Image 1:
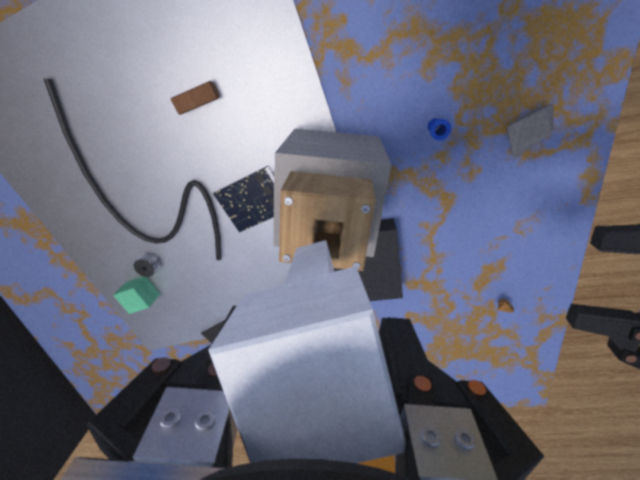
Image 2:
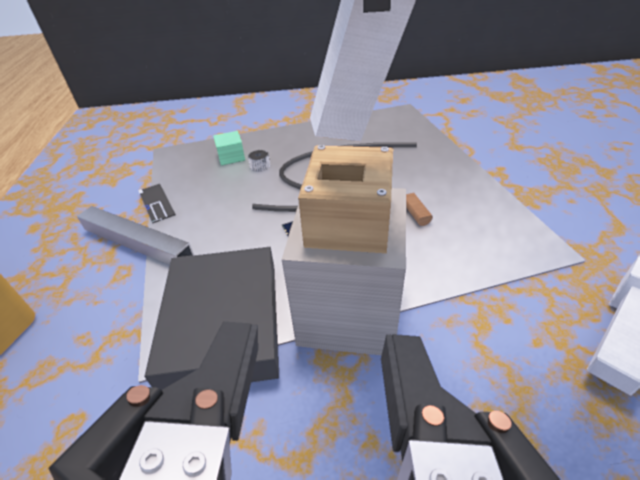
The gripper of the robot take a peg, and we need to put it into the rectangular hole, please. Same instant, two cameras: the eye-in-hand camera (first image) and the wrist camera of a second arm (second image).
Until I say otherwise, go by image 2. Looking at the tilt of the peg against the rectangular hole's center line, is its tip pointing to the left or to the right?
left
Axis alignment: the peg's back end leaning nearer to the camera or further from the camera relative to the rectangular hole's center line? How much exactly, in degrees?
5° nearer
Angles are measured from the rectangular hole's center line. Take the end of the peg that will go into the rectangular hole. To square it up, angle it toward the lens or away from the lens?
Toward the lens
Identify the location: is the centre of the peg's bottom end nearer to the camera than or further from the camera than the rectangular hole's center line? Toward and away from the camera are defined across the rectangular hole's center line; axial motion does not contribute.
further
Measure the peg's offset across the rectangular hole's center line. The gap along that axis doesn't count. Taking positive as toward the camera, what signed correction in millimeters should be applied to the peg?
+4.8 mm
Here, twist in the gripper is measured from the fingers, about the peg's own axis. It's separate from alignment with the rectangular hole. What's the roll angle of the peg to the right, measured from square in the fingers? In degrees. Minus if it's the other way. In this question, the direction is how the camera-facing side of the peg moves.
19
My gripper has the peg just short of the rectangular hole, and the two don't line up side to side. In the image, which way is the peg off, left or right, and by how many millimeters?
Left, 3.3 mm
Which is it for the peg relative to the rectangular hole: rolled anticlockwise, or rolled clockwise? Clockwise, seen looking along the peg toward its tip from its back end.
anticlockwise
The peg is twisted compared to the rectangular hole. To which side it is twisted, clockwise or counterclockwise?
Counterclockwise
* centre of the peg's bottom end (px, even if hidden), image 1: (317, 265)
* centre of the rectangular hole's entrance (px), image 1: (327, 240)
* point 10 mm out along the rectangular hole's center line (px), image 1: (326, 248)
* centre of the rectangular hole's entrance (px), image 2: (341, 171)
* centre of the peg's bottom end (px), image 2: (334, 131)
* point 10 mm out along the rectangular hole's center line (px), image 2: (340, 156)
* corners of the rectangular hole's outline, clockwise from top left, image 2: (321, 162), (364, 164), (362, 180), (316, 178)
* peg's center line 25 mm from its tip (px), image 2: (347, 90)
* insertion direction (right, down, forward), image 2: [0.05, 0.74, 0.68]
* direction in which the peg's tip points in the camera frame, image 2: [-0.25, 0.65, 0.72]
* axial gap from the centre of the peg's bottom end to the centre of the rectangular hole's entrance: 23.7 mm
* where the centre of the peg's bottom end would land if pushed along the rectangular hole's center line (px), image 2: (335, 167)
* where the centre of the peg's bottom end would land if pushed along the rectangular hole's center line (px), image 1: (320, 245)
